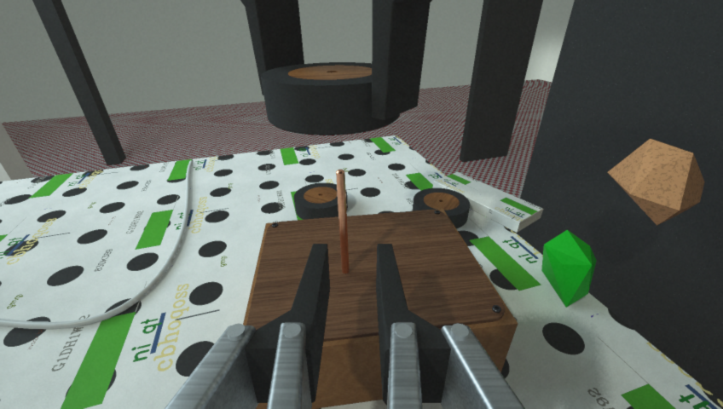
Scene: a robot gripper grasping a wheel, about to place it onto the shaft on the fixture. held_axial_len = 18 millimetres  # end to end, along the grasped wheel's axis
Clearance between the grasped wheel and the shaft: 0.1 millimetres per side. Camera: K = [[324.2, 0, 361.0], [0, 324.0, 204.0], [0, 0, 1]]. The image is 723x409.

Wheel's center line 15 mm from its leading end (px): (332, 78)
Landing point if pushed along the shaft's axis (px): (337, 171)
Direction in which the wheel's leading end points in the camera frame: [0.01, 0.86, 0.51]
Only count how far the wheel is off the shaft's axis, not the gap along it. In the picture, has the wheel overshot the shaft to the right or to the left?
It has overshot to the left.
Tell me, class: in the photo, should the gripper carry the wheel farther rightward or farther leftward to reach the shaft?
It should carry it farther rightward.
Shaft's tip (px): (340, 170)
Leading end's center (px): (334, 114)
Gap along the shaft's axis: 27.7 mm
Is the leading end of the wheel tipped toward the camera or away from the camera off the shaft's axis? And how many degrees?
0.0°
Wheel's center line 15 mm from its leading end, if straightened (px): (332, 78)
